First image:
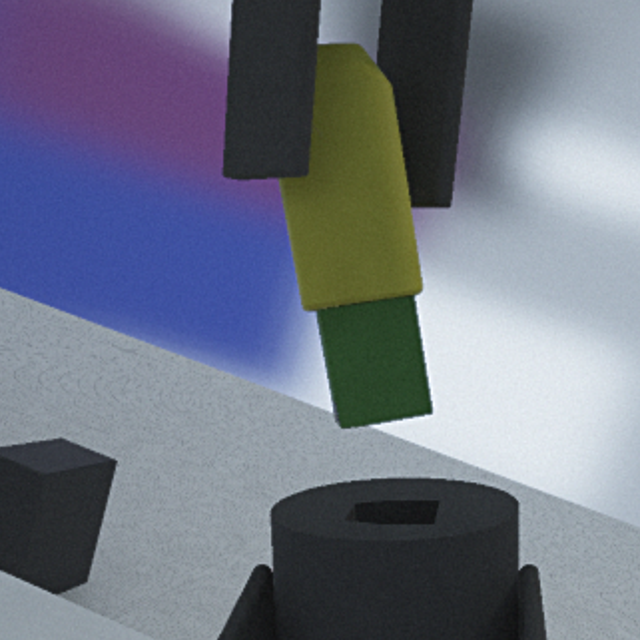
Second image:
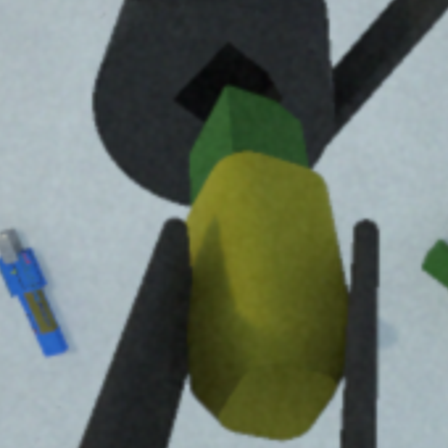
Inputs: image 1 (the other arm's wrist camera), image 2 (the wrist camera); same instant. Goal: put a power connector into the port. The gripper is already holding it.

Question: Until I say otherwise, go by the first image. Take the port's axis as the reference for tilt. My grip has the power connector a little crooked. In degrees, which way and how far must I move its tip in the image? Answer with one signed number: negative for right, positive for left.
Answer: 8°
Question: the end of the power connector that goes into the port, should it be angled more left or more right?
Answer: left
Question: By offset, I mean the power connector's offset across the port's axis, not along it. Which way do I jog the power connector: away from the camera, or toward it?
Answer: away
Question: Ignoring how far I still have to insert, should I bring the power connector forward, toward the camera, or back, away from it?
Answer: I should bring it back.
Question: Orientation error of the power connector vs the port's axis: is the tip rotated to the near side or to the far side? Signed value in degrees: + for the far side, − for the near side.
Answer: -2
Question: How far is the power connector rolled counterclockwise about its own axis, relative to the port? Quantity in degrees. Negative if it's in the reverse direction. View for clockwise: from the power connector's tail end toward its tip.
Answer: 16
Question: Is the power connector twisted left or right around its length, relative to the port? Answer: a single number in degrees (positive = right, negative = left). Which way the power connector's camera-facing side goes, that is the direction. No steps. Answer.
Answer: 16
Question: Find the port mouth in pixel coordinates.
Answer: (393, 511)
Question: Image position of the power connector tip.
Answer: (382, 418)
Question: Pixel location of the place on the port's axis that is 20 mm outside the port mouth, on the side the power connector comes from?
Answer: (391, 391)
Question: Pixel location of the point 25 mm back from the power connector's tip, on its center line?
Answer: (354, 257)
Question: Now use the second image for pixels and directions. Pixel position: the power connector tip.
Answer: (247, 132)
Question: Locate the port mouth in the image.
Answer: (232, 95)
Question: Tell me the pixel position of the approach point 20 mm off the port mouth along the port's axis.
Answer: (225, 157)
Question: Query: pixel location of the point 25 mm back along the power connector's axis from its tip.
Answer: (259, 239)
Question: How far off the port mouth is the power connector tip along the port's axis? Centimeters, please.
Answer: 1.6 cm
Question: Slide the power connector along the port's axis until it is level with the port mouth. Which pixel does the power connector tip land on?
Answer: (251, 83)
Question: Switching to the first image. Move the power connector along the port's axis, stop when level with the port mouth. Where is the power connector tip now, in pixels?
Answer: (384, 518)
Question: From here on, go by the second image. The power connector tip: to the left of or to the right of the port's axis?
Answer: right
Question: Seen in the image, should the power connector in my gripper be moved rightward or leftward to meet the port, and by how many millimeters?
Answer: Leftward, 3 mm
